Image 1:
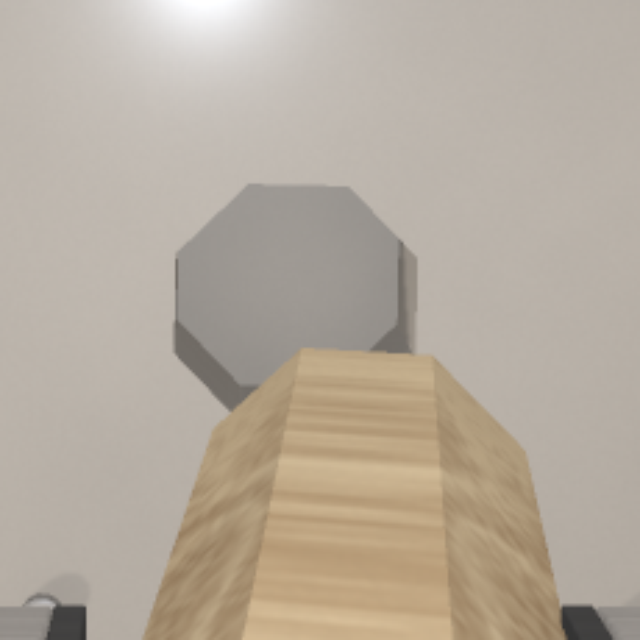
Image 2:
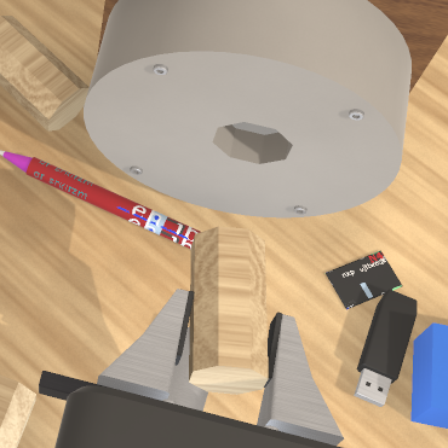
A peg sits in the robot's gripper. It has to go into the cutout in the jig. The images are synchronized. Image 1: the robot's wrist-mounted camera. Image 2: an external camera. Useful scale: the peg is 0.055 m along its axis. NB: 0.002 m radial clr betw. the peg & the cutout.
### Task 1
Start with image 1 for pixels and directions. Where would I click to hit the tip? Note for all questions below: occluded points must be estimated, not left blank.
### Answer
x=365, y=501

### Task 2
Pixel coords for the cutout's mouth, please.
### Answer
x=295, y=305

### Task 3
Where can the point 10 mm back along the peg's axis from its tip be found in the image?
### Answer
x=362, y=569

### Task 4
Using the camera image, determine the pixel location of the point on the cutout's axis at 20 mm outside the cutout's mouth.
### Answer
x=309, y=358

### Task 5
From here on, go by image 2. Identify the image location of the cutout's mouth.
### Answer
x=251, y=143

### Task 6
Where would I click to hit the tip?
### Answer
x=227, y=243

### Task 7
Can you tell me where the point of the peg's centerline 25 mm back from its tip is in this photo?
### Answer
x=227, y=303

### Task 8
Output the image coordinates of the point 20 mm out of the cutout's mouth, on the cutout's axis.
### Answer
x=243, y=186

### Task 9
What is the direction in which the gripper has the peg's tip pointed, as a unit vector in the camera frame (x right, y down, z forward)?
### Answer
[0.10, -0.84, 0.54]

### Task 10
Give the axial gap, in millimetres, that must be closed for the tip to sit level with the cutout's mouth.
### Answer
47.5 mm

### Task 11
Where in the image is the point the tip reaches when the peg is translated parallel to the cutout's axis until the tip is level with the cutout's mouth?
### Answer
x=247, y=138

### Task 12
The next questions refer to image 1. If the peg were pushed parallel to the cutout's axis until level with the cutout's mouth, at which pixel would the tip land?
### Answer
x=314, y=330

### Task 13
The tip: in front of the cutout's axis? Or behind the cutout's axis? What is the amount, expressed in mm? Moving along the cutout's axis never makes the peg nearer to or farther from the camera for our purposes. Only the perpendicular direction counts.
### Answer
3.6 mm behind

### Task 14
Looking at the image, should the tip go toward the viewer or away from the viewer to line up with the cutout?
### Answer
toward
